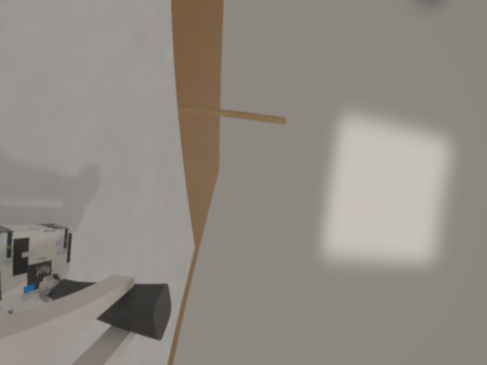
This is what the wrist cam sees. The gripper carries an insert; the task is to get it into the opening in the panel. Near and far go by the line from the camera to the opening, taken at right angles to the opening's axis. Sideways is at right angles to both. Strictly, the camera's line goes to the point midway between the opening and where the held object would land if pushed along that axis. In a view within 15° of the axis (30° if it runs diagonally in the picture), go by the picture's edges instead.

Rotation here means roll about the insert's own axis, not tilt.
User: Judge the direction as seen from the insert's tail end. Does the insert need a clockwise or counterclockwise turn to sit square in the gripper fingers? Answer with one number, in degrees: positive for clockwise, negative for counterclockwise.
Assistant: 16
